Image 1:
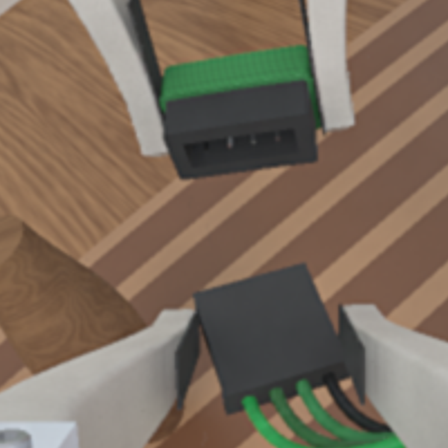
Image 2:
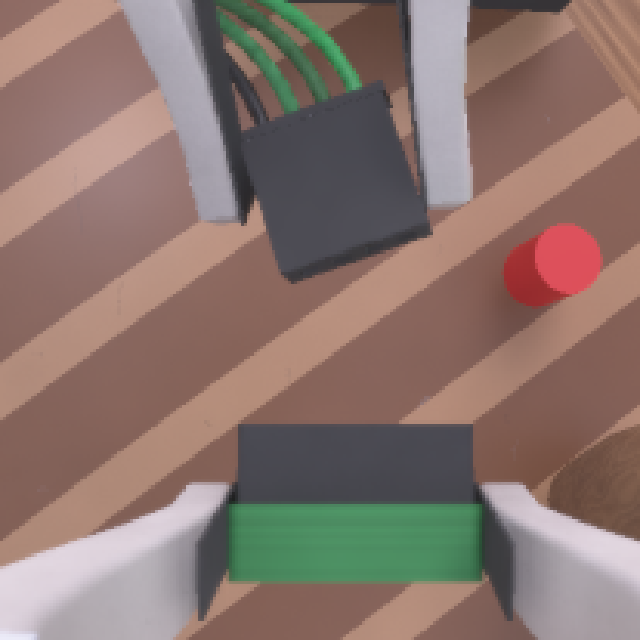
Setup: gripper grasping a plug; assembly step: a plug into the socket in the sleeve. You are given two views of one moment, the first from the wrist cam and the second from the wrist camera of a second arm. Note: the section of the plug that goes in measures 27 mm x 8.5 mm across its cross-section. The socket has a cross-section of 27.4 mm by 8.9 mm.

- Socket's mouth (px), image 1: [241, 148]
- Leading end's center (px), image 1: [249, 287]
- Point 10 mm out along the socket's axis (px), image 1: [241, 179]
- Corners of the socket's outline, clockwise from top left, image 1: [182, 144], [294, 128], [299, 153], [192, 168]
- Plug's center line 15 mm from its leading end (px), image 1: [269, 339]
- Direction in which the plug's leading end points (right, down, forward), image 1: [-0.31, -0.78, 0.54]
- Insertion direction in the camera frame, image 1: [-0.02, -0.85, 0.52]
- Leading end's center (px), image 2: [358, 254]
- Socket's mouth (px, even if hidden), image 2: [355, 430]
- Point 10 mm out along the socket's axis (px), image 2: [355, 368]
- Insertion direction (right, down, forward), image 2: [0.00, 1.00, -0.10]
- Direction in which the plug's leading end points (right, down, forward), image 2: [0.30, 0.95, -0.10]
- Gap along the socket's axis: 32.6 mm
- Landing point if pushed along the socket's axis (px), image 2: [358, 439]
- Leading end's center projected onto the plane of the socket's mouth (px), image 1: [249, 180]
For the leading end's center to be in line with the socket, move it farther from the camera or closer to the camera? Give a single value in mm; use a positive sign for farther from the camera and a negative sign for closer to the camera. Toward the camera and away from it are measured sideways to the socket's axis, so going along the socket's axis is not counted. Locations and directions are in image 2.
-12.3
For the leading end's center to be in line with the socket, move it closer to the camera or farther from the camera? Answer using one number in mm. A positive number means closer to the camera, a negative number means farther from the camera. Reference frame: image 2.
12.3
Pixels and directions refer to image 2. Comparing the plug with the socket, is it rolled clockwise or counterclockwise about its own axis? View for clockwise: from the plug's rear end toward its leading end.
Clockwise
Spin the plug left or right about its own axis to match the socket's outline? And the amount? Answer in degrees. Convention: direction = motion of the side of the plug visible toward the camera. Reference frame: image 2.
10 degrees right
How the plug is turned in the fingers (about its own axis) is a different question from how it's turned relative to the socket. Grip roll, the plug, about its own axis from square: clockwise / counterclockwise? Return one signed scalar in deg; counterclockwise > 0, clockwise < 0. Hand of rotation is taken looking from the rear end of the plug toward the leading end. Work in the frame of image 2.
0
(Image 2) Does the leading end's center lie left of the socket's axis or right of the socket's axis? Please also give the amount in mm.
0.5 mm right
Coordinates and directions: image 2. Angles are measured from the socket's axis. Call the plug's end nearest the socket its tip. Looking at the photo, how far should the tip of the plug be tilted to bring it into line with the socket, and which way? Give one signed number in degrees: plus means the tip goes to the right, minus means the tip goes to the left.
-17°
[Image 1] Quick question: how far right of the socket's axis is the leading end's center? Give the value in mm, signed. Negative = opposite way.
2.1
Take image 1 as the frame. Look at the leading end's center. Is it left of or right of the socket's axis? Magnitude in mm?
2.1 mm right
